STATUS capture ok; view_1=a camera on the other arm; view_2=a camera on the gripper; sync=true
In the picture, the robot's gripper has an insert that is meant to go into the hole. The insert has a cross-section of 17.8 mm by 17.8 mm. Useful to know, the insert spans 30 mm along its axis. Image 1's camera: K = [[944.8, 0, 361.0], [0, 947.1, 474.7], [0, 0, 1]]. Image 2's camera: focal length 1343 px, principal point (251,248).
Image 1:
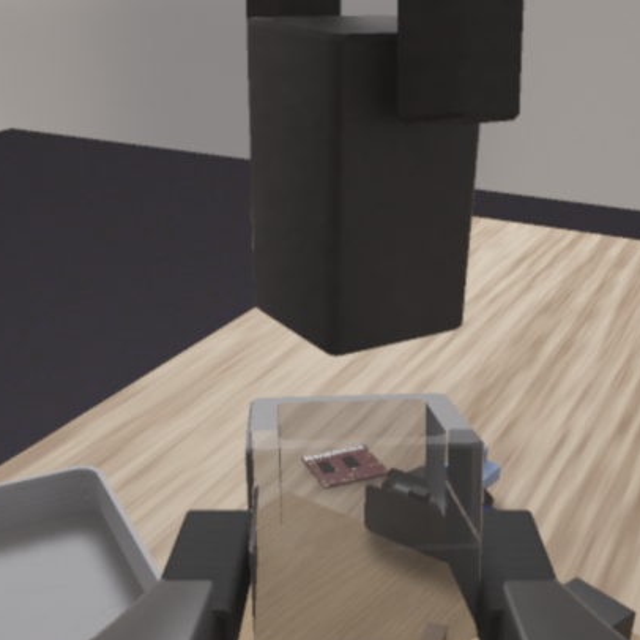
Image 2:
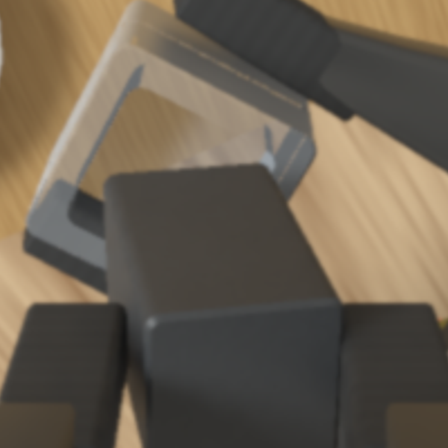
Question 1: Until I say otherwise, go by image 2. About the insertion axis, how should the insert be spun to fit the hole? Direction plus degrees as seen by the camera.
CW 28°

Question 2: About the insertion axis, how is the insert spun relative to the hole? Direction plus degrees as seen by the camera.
CCW 28°

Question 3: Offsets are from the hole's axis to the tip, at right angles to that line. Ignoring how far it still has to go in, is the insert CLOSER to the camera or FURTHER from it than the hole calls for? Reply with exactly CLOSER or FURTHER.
FURTHER

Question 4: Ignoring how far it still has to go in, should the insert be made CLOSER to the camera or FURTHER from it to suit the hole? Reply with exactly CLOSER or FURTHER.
CLOSER

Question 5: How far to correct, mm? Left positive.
2.6 mm

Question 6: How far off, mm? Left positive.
-2.6 mm

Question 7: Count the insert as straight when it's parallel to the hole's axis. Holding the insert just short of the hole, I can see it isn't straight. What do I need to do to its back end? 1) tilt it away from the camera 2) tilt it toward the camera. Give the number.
2

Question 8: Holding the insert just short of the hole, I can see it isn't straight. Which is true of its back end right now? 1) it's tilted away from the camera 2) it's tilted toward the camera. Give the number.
1

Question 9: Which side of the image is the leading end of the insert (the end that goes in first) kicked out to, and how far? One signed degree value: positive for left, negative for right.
12°
